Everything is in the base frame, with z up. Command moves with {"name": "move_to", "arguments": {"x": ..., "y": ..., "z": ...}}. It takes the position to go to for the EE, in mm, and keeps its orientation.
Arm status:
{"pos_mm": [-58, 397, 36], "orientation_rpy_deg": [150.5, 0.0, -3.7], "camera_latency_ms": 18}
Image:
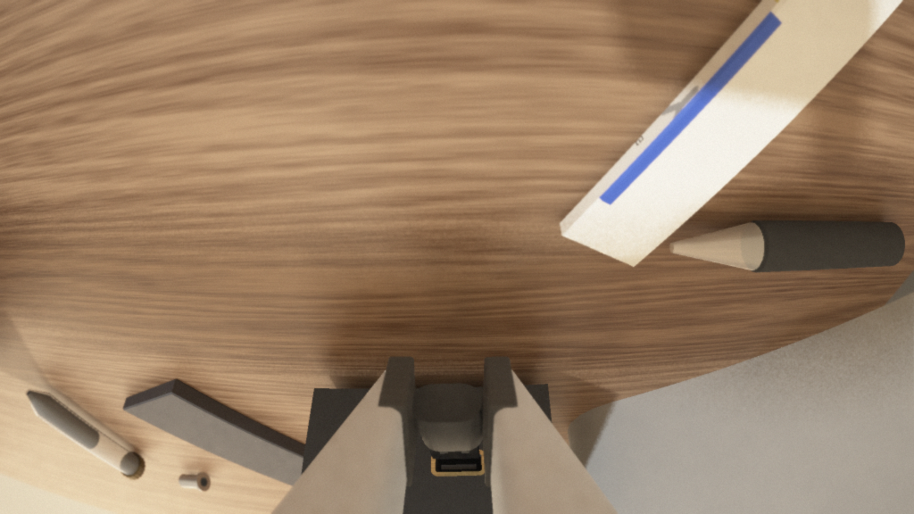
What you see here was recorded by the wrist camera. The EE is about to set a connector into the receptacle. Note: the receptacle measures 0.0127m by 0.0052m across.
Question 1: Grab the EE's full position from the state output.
[-58, 397, 36]
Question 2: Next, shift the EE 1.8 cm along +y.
{"name": "move_to", "arguments": {"x": -58, "y": 415, "z": 36}}
